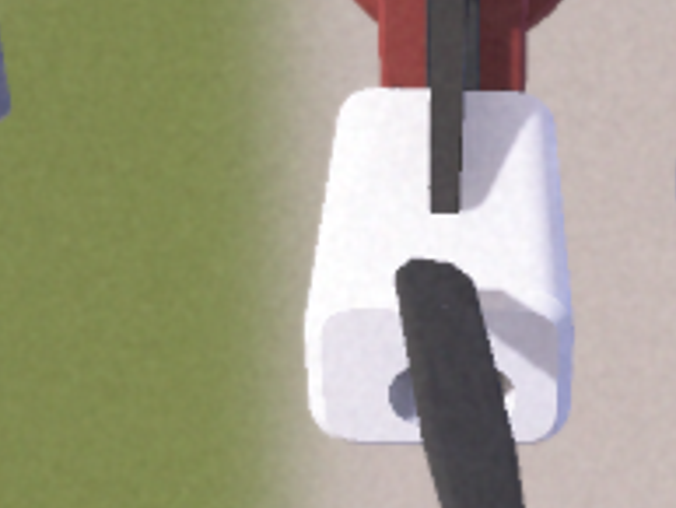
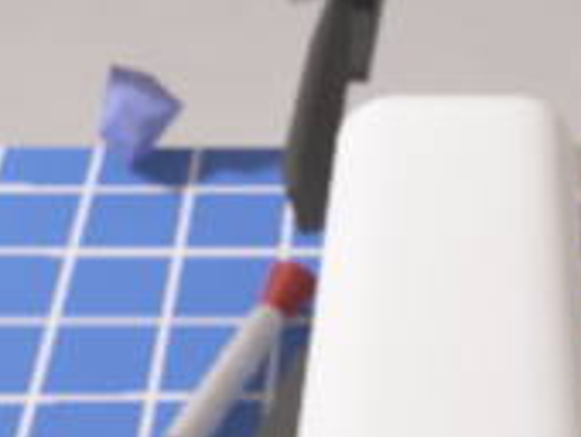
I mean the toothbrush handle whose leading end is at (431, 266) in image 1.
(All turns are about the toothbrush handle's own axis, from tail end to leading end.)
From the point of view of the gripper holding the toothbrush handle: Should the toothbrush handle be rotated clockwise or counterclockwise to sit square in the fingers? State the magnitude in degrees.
15° counterclockwise

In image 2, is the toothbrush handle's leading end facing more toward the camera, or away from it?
Toward

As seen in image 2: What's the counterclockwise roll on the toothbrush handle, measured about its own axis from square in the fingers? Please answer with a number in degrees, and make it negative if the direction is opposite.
15
